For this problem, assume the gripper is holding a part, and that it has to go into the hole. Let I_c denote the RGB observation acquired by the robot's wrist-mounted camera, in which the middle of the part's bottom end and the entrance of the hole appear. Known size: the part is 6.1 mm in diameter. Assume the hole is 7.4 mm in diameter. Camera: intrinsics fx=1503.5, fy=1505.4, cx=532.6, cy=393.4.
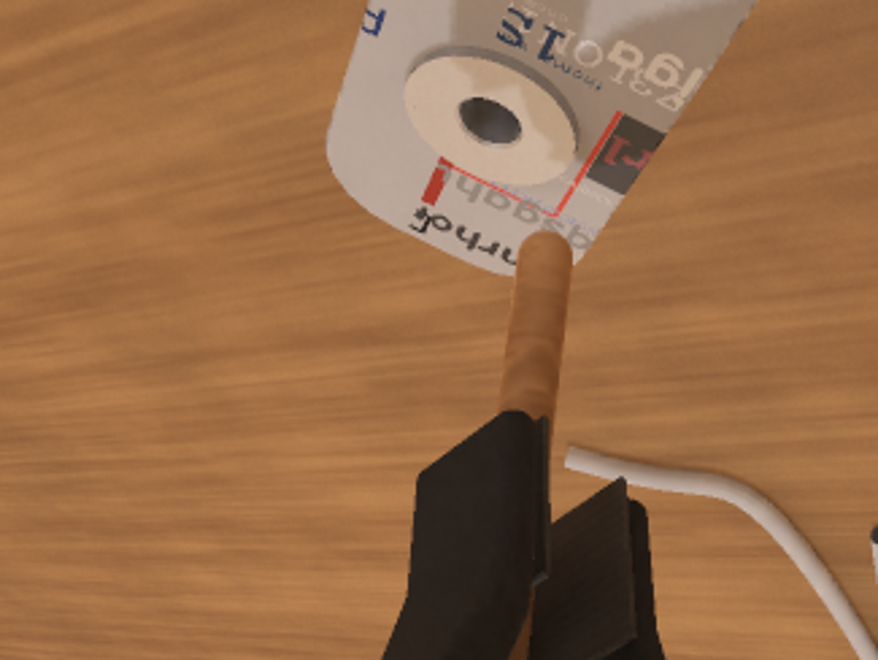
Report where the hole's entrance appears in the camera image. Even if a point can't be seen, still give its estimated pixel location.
(488, 123)

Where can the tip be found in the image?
(548, 233)

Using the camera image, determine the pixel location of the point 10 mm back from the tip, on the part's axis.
(537, 318)

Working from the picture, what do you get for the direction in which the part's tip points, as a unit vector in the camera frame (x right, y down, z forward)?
[0.11, -0.94, 0.33]

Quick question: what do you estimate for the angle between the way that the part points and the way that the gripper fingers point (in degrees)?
31

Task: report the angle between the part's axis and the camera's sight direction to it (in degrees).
65

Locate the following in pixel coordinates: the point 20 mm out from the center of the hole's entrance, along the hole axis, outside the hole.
(424, 261)

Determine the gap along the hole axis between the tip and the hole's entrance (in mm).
11.2

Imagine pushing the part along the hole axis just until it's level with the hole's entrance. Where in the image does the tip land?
(580, 156)

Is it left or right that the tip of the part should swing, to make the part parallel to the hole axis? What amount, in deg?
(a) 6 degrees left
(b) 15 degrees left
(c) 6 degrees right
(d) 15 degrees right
d

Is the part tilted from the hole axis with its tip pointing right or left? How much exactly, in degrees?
15 degrees left

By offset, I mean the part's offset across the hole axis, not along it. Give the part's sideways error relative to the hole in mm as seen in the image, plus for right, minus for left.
+10.9 mm

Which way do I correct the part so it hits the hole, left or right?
left

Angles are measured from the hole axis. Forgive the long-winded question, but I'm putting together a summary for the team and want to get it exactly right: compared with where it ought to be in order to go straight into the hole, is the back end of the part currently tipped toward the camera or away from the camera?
Away

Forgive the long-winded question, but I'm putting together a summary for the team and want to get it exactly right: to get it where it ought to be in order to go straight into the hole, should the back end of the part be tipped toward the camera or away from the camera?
Toward
